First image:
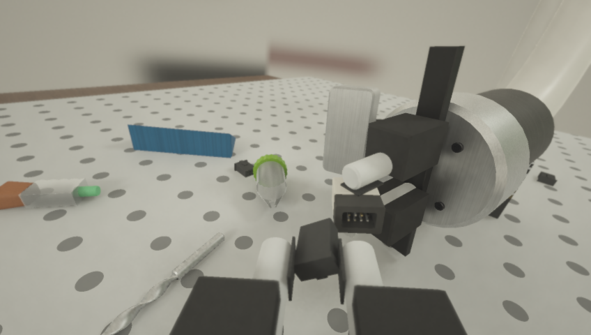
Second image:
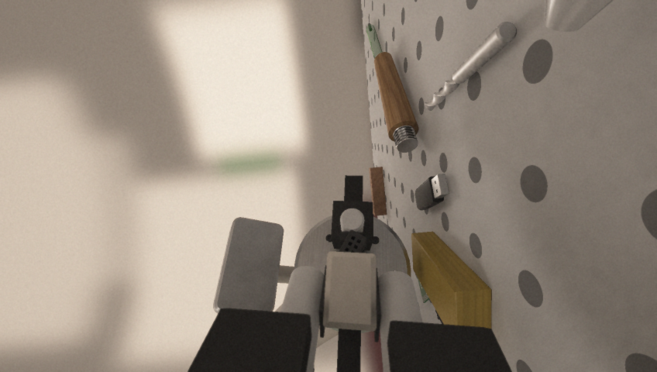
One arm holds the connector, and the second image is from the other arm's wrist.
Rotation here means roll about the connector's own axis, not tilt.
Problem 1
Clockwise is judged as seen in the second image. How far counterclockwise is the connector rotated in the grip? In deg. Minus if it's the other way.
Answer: -27
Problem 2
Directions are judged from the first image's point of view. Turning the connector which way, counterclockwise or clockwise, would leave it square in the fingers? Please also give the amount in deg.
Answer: Clockwise, 27°
